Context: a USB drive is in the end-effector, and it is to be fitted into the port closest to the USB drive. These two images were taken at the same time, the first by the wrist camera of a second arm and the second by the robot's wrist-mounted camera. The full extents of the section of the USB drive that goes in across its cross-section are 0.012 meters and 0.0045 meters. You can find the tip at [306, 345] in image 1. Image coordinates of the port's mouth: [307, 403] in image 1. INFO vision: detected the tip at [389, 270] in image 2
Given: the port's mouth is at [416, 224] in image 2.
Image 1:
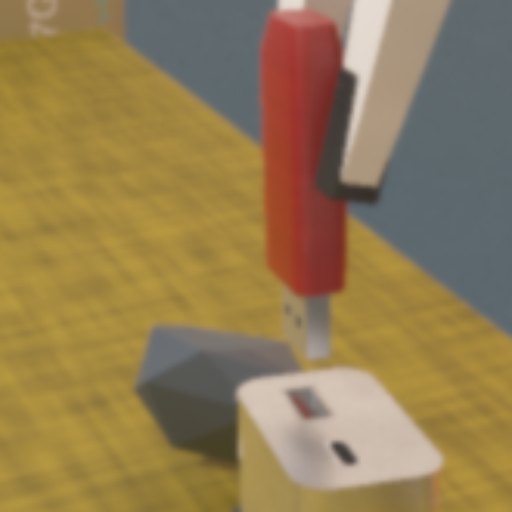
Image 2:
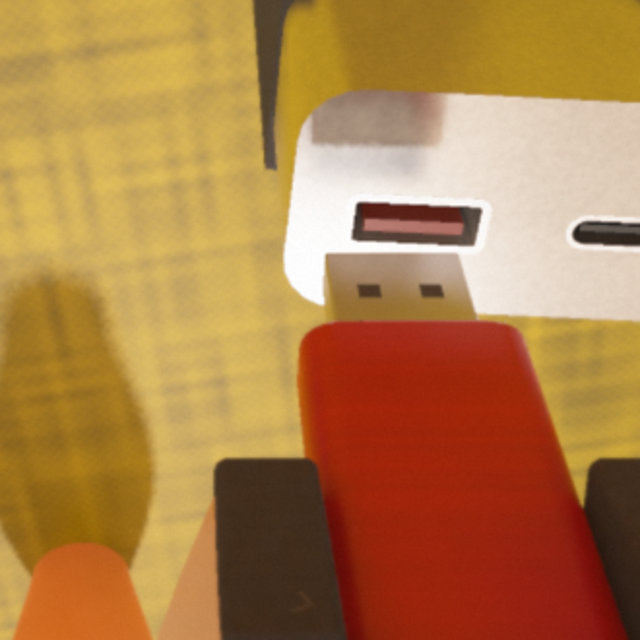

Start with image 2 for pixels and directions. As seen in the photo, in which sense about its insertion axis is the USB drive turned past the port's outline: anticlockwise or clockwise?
anticlockwise

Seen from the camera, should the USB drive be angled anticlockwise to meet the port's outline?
No

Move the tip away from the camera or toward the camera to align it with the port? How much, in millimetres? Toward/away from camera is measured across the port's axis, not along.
away, 2.1 mm

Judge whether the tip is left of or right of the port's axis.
left

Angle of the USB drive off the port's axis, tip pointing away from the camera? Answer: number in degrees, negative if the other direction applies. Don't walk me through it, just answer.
-1

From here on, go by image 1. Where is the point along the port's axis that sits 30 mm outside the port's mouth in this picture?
[308, 232]

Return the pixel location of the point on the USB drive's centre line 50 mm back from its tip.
[302, 38]

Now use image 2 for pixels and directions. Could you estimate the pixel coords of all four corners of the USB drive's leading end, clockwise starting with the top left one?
[323, 250], [459, 250], [453, 290], [321, 290]

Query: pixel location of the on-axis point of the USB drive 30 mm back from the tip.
[446, 535]

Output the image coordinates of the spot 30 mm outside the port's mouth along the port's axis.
[472, 448]

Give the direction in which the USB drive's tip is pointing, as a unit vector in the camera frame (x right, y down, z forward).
[0.00, -0.55, 0.84]

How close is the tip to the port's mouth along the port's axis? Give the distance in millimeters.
9.0 mm

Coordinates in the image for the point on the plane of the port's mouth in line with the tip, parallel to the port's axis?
[377, 214]

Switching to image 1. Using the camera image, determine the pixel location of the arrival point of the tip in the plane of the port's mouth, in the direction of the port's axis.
[306, 393]
